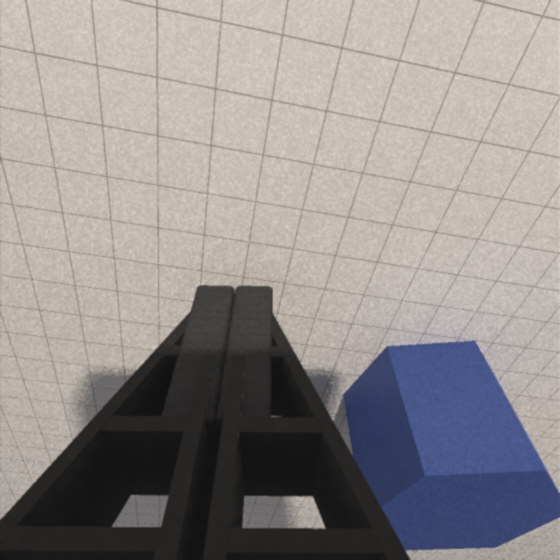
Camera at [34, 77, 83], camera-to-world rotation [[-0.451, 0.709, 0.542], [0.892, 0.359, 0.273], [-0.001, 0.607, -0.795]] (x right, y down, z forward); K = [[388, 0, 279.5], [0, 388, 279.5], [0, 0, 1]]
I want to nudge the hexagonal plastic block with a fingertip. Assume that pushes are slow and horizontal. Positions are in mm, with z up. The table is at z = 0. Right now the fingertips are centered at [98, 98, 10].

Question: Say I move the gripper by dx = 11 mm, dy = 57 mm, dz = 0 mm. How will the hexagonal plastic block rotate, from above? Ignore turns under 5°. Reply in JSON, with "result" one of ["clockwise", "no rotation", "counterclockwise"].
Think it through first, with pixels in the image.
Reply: The push goes from [237, 315] to [394, 400].
In the image, it goes mostly right.
The center of mass is at [440, 444]. Projected to the push's height, it's at [430, 416].
The push's line passes through the center of mass.
Pushing right, through the center of mass, slides it with almost no turn.
Answer: {"result": "no rotation"}

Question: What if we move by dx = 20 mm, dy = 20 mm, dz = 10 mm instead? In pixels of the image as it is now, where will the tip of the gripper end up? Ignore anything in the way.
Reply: [273, 413]
